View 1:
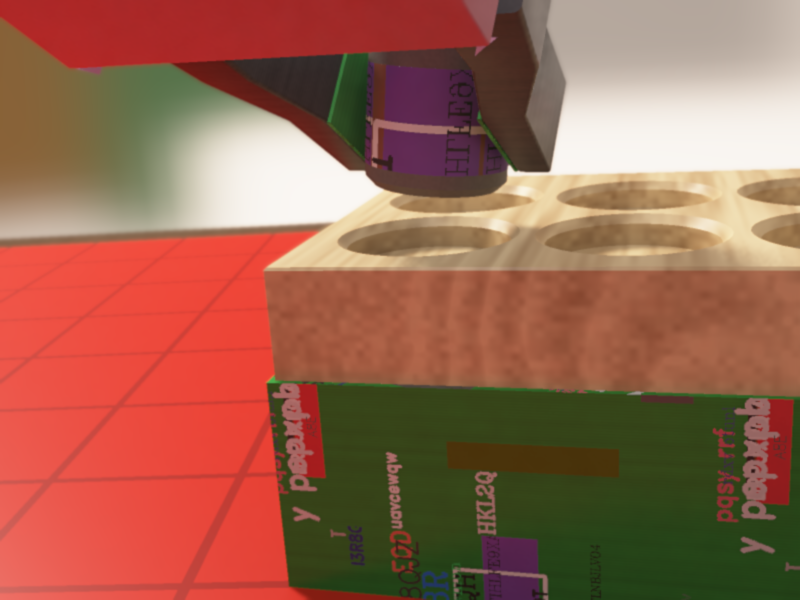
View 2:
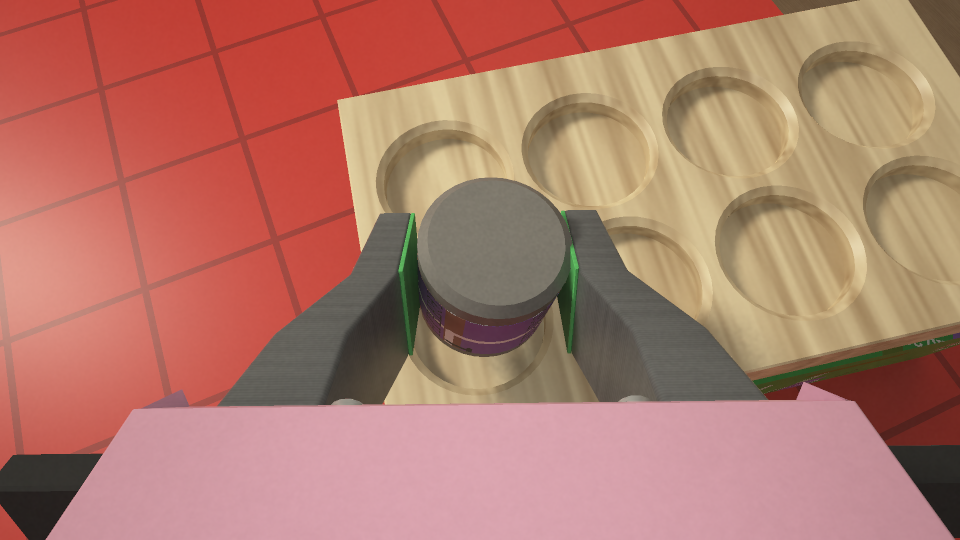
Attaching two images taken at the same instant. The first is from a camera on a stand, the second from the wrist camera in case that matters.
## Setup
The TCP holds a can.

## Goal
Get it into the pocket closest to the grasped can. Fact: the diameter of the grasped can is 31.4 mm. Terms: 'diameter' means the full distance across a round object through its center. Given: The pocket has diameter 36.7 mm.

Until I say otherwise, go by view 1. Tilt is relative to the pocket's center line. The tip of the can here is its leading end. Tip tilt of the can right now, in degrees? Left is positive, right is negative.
+6°

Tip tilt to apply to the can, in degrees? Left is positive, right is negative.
-6°

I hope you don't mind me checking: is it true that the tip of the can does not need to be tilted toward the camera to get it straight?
No

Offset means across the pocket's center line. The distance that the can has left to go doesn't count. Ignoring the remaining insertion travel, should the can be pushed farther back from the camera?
No.

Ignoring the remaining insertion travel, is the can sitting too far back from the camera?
Yes.

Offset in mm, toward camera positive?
-1.3 mm

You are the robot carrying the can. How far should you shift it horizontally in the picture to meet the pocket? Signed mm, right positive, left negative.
-2.2 mm
